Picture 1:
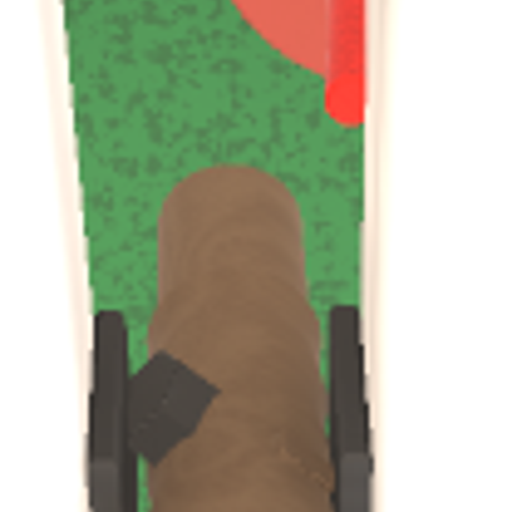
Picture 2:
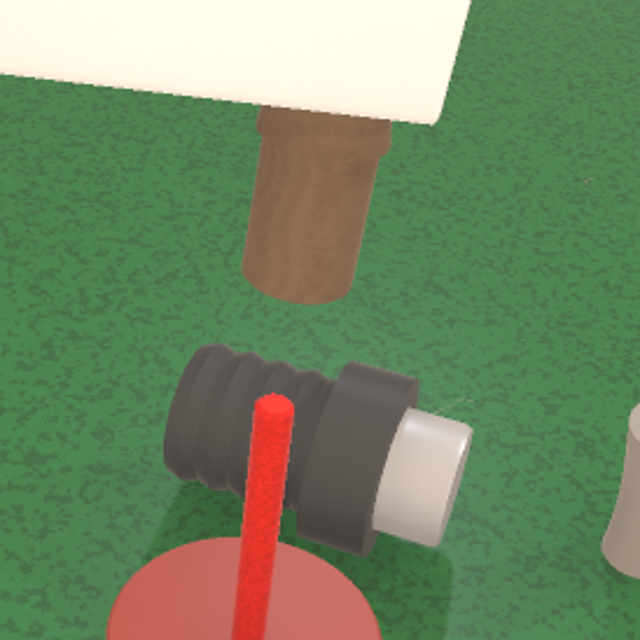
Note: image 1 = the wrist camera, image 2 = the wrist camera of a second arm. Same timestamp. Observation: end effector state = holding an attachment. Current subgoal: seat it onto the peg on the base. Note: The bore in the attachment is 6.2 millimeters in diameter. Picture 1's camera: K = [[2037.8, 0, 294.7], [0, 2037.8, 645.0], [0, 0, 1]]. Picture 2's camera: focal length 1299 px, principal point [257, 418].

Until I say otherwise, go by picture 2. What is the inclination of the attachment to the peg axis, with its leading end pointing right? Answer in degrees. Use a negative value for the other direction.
-3
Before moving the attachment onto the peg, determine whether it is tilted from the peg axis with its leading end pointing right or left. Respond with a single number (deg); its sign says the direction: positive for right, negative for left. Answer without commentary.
-3
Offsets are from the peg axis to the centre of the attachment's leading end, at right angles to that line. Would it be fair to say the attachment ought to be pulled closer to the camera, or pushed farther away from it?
pushed
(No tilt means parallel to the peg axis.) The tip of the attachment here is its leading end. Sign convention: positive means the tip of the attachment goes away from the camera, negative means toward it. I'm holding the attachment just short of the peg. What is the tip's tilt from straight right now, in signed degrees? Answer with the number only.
-5
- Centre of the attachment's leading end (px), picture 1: [229, 225]
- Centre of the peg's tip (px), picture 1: [351, 103]
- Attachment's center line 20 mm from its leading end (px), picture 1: [234, 353]
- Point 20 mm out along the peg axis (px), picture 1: [349, 194]
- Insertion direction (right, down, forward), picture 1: [0.03, -0.65, 0.76]
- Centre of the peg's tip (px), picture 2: [275, 403]
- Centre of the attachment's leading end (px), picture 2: [296, 276]
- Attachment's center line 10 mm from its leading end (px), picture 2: [310, 201]
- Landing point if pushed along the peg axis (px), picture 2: [274, 456]
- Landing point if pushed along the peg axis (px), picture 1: [244, 90]
